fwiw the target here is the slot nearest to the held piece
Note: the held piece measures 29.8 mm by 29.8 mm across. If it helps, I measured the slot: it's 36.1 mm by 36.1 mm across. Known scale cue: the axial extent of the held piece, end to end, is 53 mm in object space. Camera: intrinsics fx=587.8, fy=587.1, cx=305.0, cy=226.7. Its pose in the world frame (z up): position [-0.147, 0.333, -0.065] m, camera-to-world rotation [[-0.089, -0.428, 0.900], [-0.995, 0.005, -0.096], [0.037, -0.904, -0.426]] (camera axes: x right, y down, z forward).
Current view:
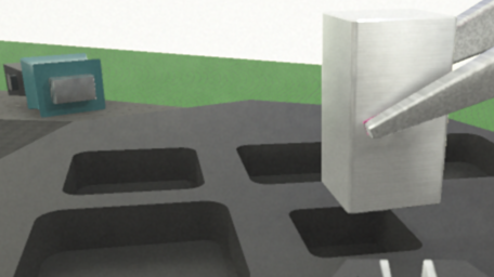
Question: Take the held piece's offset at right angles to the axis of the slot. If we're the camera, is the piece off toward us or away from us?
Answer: away from us
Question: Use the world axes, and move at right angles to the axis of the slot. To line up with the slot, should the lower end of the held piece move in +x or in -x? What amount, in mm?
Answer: 1.8 mm -x
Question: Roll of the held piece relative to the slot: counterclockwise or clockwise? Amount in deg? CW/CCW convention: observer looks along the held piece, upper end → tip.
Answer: 0°
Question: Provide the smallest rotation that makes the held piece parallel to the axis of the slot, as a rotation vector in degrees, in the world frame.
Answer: [3, -1, 0]
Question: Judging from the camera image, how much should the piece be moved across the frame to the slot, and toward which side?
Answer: 7.1 mm toward the left
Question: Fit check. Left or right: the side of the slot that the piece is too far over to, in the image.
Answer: Right
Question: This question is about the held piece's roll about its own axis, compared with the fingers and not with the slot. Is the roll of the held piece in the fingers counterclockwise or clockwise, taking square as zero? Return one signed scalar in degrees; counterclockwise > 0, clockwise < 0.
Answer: 2
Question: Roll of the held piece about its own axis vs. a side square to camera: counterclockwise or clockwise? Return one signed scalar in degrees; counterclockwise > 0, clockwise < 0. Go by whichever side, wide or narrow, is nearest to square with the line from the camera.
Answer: 22
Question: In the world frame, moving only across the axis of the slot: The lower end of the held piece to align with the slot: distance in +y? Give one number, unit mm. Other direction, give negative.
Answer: 7.7
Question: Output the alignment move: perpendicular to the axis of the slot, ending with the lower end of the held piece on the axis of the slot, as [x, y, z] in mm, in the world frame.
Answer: [-1.8, 7.7, 0.0]
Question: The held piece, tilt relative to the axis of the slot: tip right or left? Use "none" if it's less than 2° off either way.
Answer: Right
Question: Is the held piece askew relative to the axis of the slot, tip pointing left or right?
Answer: Right
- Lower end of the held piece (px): (378, 191)
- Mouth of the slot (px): (352, 228)
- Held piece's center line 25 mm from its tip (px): (381, 114)
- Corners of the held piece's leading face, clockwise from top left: (320, 180), (403, 172), (442, 204), (348, 214)
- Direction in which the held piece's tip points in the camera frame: [0.01, 0.91, 0.42]
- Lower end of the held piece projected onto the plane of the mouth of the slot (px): (374, 225)
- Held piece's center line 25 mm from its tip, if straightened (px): (385, 114)
